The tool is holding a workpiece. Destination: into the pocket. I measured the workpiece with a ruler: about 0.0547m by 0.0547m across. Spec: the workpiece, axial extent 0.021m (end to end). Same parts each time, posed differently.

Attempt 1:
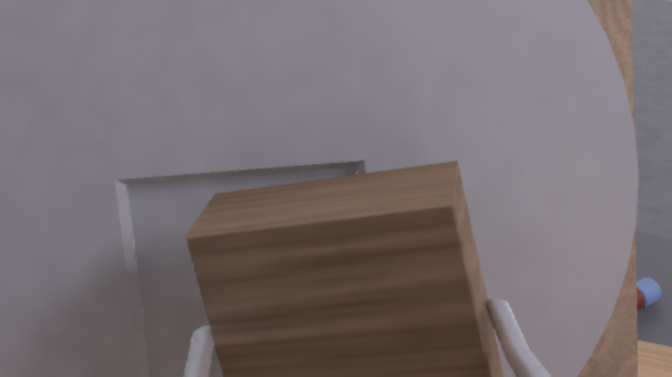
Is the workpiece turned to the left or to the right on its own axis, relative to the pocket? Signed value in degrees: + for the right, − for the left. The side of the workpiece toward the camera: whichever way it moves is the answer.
-9

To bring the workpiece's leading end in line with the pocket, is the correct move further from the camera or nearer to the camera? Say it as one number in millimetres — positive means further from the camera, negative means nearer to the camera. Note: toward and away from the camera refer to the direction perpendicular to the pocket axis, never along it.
8

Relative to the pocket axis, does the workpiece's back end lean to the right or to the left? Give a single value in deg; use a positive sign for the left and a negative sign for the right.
12

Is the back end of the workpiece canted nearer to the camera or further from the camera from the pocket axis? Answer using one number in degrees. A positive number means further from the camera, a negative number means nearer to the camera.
1

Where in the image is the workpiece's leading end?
(359, 291)

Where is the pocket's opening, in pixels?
(251, 285)

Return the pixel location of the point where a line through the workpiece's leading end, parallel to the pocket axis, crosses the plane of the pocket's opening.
(354, 252)

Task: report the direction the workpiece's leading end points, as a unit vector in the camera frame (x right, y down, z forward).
[0.22, -0.20, 0.95]

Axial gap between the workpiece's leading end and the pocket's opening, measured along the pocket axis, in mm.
18 mm

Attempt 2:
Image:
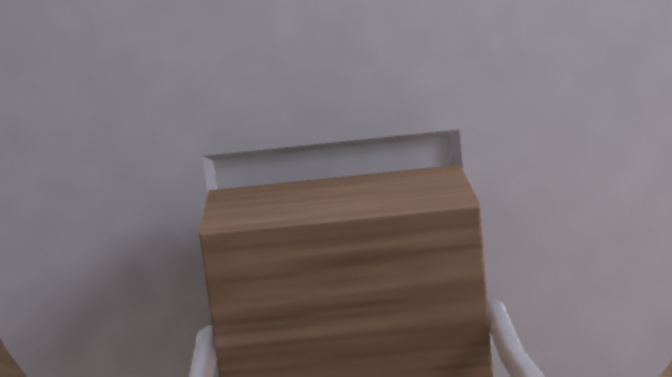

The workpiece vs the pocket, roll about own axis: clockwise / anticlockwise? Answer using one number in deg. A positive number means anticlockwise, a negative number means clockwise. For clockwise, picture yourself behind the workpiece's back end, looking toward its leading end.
0

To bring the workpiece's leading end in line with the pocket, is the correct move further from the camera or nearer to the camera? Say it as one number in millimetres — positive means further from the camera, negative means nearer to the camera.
0

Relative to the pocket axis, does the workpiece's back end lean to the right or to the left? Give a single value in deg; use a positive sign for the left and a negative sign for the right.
0

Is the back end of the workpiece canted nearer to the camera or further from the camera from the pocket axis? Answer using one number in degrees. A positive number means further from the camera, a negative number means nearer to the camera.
0

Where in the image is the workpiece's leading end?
(346, 292)

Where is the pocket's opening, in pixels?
(343, 261)

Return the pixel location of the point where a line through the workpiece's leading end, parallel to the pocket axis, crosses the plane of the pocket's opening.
(343, 261)

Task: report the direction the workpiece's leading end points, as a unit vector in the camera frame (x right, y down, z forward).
[0.01, -0.18, 0.98]

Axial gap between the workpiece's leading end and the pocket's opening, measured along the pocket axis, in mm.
14 mm

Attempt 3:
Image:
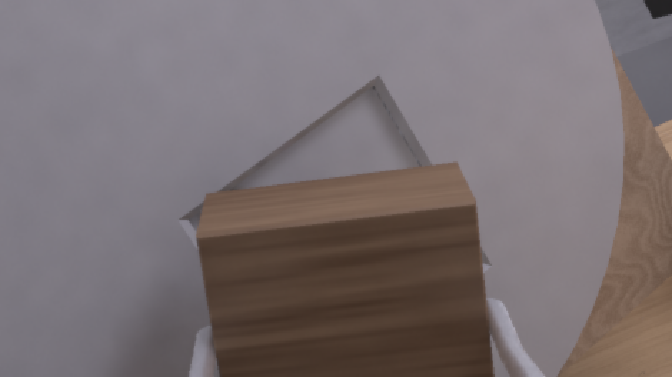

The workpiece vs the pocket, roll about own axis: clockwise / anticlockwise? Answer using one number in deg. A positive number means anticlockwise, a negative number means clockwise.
-23

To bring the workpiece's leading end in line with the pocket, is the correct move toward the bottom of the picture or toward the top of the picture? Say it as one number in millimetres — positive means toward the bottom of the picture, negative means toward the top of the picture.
-5

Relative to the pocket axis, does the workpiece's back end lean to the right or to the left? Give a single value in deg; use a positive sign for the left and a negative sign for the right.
19

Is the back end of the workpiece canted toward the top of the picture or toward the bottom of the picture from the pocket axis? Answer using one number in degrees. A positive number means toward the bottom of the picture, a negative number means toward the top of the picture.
10

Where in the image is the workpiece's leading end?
(346, 292)

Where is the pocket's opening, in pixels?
(344, 244)

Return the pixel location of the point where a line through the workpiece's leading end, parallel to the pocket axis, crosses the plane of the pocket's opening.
(316, 266)

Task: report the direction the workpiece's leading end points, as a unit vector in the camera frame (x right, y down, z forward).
[0.01, -0.18, 0.98]

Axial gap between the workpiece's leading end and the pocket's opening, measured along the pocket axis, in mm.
19 mm

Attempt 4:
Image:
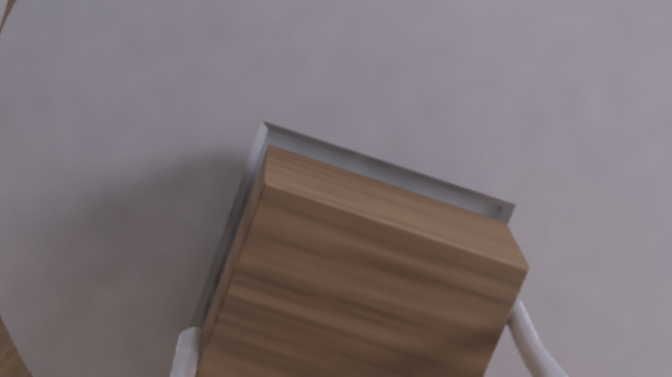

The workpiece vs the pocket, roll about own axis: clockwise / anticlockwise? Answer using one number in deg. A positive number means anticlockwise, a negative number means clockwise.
0

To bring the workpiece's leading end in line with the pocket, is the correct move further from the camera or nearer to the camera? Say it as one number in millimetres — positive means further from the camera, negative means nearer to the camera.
0

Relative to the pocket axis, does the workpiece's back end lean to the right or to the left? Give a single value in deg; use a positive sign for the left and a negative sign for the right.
0

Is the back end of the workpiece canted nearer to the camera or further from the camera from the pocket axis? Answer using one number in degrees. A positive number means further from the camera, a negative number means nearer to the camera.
0

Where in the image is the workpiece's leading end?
(345, 292)

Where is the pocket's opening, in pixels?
(344, 280)

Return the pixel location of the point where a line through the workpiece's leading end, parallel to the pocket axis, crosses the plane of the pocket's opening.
(344, 280)

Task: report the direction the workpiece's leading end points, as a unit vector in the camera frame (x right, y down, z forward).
[0.02, -0.18, 0.98]

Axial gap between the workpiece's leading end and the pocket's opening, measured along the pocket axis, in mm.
5 mm

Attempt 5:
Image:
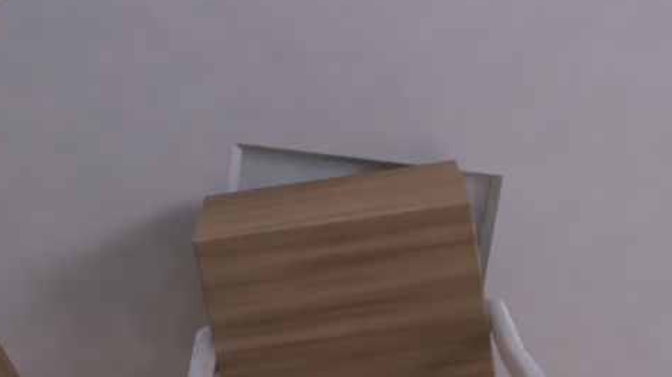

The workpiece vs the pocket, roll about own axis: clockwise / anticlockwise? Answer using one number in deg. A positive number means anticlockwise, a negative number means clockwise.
16

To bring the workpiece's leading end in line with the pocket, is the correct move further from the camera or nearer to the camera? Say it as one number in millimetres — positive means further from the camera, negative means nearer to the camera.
0

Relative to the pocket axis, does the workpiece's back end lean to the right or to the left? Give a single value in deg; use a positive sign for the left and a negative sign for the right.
1

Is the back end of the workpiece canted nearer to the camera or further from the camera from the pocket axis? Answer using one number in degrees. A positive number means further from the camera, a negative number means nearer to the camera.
0

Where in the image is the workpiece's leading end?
(348, 291)

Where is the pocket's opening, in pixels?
(350, 283)

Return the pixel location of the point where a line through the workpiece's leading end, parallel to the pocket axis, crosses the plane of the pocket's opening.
(347, 283)

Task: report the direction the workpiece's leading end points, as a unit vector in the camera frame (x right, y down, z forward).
[0.03, -0.18, 0.98]

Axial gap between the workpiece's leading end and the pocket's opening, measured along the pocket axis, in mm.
4 mm

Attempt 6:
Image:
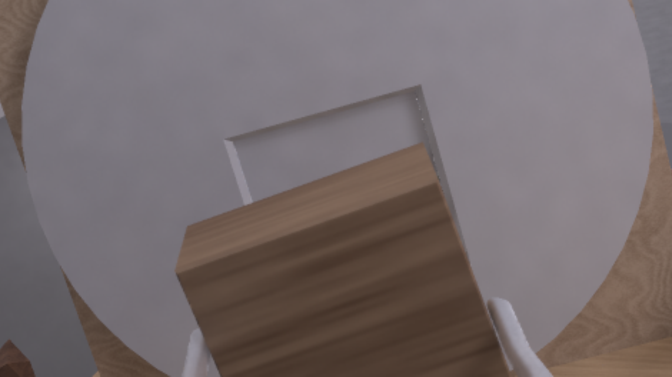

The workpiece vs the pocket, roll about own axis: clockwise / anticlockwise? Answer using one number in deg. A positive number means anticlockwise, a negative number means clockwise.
5

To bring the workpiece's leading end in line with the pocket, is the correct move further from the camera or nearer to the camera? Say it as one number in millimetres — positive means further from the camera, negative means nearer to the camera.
9

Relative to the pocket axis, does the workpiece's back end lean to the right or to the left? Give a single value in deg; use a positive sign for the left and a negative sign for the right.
0

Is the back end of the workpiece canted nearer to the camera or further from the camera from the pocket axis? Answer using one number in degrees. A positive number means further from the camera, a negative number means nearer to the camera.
0

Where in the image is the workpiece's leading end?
(347, 292)

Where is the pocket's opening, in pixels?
(349, 204)

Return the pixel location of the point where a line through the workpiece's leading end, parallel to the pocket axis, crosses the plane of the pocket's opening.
(334, 178)

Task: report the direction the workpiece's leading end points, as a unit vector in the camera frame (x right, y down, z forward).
[0.01, -0.18, 0.98]

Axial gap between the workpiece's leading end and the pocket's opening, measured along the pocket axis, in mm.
66 mm

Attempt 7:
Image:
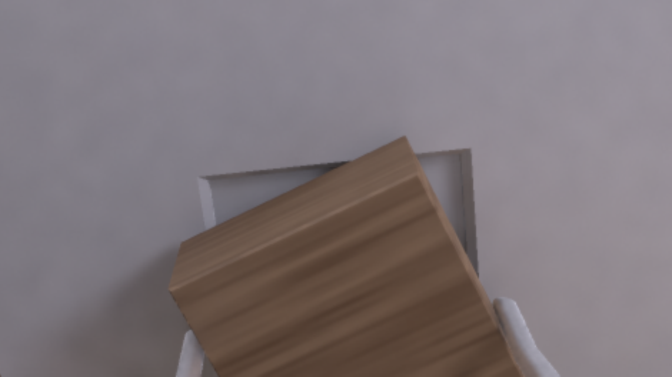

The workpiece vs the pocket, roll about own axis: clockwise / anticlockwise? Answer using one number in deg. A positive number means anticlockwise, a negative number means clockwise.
21

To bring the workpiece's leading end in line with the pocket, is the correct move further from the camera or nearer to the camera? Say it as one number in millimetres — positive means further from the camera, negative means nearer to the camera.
0

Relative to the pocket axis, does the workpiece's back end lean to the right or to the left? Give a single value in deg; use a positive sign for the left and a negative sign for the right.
0

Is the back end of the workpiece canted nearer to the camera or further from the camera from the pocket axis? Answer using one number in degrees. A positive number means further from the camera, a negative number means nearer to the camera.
-6

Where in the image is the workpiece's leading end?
(347, 291)

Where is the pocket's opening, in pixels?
(346, 281)

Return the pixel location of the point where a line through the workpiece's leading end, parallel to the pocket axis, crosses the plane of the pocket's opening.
(346, 280)

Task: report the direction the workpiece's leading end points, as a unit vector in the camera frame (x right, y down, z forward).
[0.01, -0.18, 0.98]

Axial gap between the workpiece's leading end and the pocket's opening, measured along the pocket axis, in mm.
4 mm
